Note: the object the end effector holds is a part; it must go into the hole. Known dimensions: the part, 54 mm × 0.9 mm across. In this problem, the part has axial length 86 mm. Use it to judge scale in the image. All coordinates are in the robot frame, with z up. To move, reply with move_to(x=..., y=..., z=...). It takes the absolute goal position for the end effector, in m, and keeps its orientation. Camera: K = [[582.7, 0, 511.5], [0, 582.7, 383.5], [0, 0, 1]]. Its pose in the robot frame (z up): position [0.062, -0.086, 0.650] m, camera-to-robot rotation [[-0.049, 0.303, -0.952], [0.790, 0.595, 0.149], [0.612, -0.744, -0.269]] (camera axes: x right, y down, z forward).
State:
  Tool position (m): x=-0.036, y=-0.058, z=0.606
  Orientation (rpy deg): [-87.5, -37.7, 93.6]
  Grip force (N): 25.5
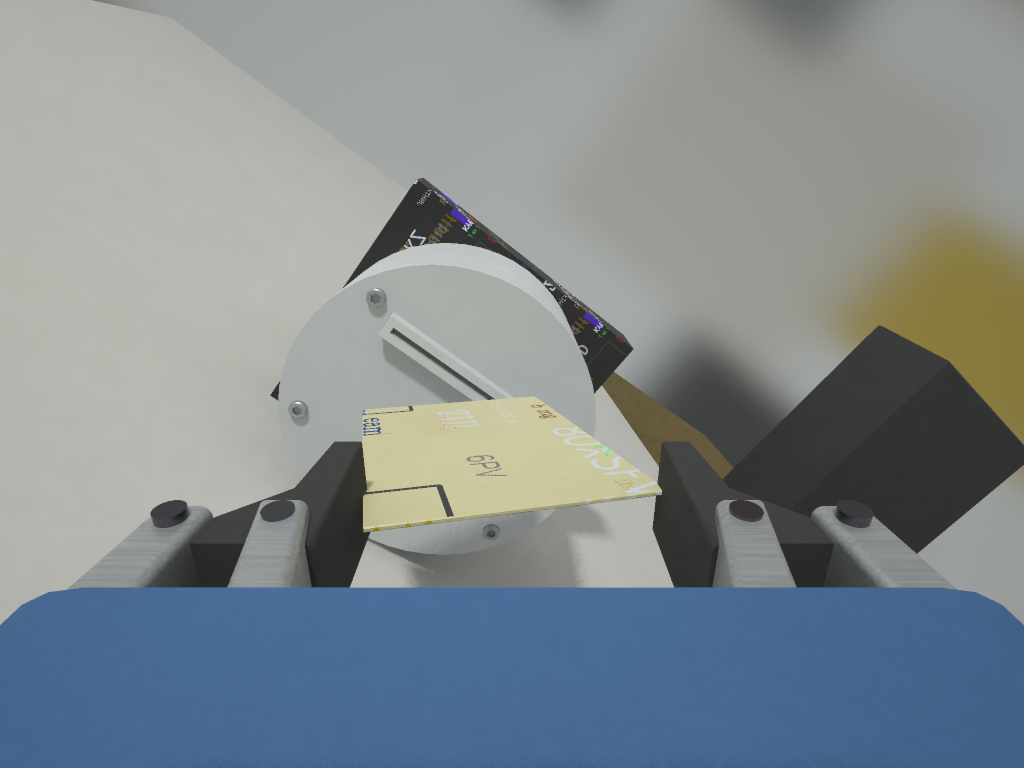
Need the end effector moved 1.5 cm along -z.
move_to(x=-0.036, y=-0.058, z=0.591)
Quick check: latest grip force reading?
25.5 N
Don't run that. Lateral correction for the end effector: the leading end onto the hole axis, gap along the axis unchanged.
move_to(x=-0.036, y=-0.058, z=0.606)
